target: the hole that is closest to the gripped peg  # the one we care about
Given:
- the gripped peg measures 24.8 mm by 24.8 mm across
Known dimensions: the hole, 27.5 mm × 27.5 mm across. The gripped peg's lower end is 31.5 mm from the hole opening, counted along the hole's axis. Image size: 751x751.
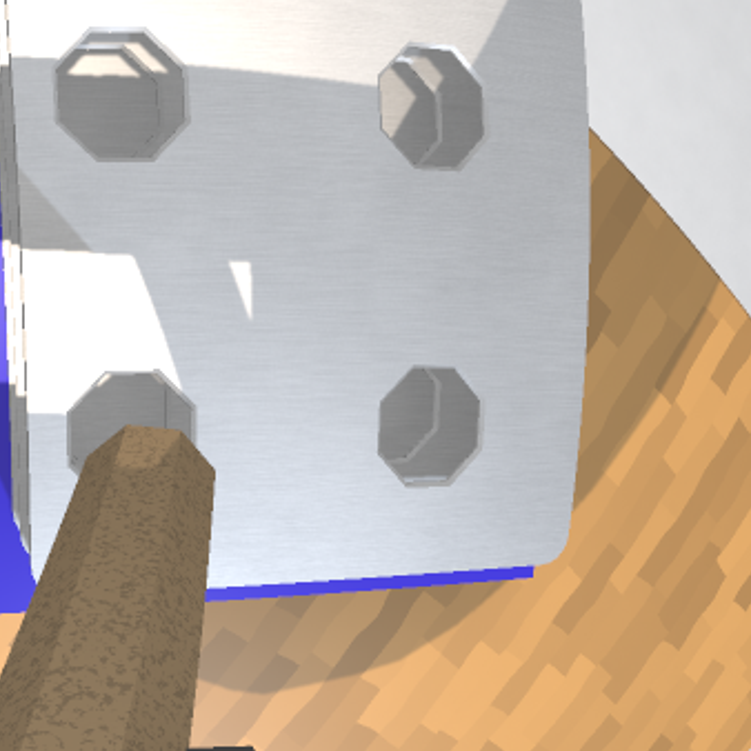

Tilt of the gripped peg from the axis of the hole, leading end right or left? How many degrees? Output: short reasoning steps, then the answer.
Leading end at (149, 486)
50 mm back along its center line: (119, 616)
If it were straight, that would be at (222, 574)
The difference has a component of 93.3 px left
At about 6.46 px/mm, that's 93.3 / 6.46 = 14.4 mm
Its rear end leans asin(14.4 / 50) = 17° that way, so its leading end points right
=> Right, 17°

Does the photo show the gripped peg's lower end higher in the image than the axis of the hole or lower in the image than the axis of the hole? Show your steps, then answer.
Leading end at (149, 486), hole at (132, 436)
Gap along the axis ≈ 31.5 mm
Pushed straight in, it lands at (118, 450)
Its miss has a component of 14.1 px down in the image
Scale that way ≈ 4.45 px/mm
Offset = 14.1 / 4.45 = 3.2 mm
=> Lower

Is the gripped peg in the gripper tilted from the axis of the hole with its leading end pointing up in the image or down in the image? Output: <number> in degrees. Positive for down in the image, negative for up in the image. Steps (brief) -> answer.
Leading end at (149, 486)
50 mm back along its center line: (119, 616)
If it were straight, that would be at (222, 574)
The difference has a component of 48.3 px down in the image
At about 6.36 px/mm, that's 48.3 / 6.36 = 7.6 mm
Its rear end leans asin(7.6 / 50) = 9° that way, so its leading end points up in the image
=> -9
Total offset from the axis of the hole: 4.4 mm
